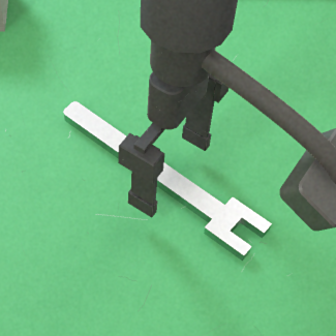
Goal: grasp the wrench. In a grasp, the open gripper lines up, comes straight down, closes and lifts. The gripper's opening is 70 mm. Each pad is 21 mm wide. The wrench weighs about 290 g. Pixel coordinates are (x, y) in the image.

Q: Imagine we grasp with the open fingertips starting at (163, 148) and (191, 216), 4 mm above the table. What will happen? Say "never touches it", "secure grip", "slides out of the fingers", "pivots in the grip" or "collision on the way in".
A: collision on the way in
